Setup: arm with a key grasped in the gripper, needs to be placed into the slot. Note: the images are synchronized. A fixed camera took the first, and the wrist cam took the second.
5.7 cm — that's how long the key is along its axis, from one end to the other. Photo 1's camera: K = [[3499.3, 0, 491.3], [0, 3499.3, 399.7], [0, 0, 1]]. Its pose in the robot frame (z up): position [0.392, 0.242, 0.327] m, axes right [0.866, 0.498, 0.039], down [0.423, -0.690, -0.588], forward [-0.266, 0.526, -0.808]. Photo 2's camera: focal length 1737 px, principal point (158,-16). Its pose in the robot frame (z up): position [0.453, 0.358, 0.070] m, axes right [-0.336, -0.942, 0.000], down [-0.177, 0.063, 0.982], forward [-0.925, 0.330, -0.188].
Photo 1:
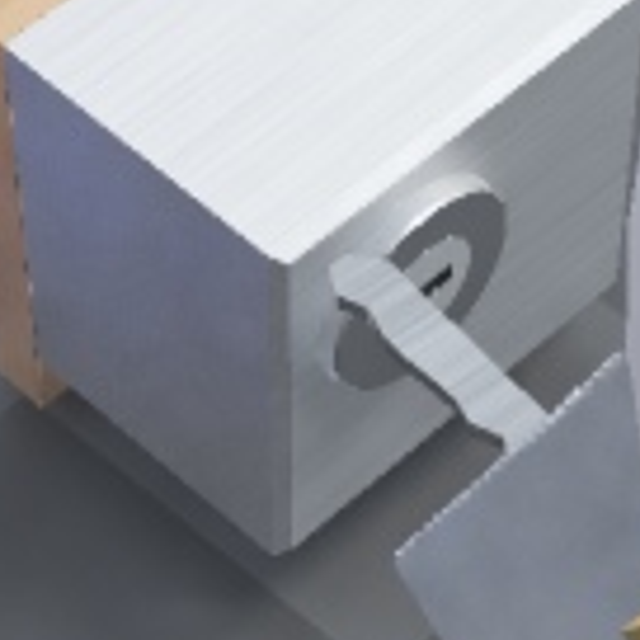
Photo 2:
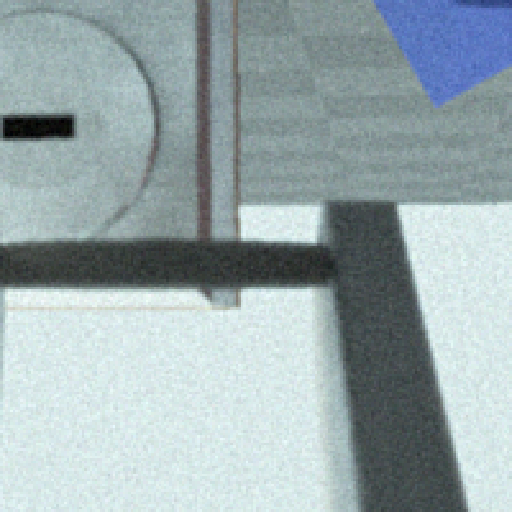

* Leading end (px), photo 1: (338,266)
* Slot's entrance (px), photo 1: (424,292)
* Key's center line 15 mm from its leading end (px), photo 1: (440,366)
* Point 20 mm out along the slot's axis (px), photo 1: (571,406)
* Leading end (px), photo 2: (158,280)
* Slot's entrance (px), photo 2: (37,127)
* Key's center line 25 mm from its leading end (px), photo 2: (158,273)
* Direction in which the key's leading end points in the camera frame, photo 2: [0.00, 0.19, 0.98]
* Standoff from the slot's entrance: 0.3 mm
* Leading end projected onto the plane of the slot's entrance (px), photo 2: (159,280)
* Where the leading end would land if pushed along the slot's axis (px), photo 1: (336,265)

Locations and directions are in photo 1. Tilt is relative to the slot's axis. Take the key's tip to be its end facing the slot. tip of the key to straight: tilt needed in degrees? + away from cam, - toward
-3°

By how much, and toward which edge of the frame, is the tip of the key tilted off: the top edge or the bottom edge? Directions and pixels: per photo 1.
5° toward the top edge

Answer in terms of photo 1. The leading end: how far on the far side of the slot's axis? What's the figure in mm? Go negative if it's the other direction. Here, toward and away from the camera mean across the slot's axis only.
-19.8

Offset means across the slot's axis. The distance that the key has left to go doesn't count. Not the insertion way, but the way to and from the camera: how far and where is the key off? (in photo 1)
19.8 mm too close to the camera
